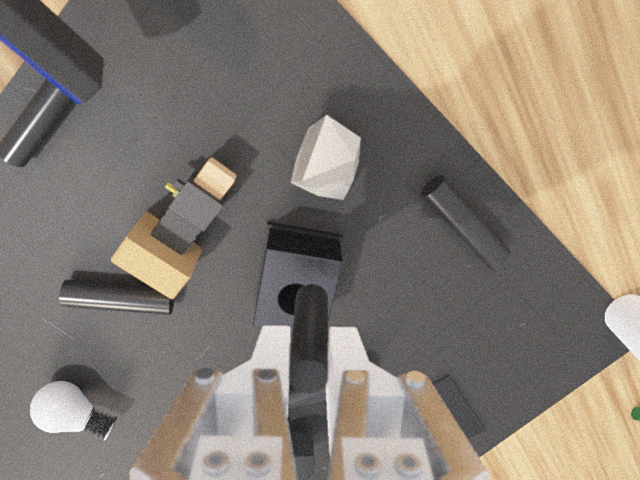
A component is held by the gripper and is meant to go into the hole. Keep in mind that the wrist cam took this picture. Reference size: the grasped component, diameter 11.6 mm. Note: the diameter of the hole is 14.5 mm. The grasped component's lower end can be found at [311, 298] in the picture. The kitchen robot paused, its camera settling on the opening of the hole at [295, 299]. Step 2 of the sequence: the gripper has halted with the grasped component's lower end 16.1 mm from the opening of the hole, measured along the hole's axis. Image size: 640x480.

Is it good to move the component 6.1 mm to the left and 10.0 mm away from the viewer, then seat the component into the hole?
Yes. It's already straight, so go ahead.
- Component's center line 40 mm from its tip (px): [308, 366]
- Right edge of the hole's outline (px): [314, 299]
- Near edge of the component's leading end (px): [312, 284]
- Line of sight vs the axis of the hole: 30°
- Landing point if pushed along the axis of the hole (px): [311, 277]
